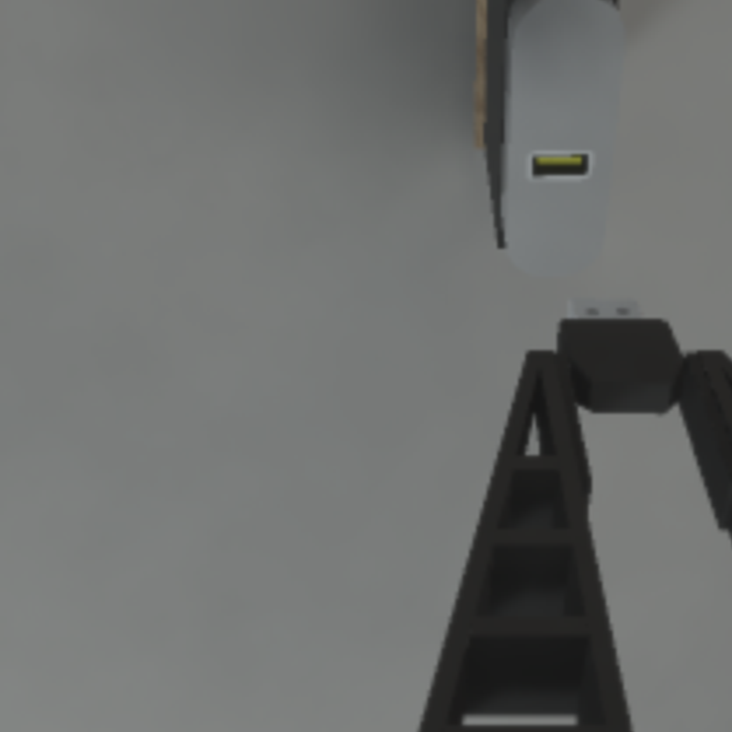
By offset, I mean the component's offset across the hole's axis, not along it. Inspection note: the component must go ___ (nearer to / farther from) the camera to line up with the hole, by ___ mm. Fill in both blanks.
Nearer to, 1.8 mm
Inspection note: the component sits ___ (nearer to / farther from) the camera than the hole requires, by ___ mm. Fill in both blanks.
Farther from, 1.8 mm
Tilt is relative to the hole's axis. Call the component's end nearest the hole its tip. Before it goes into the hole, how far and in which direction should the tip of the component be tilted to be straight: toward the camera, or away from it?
10° toward the camera
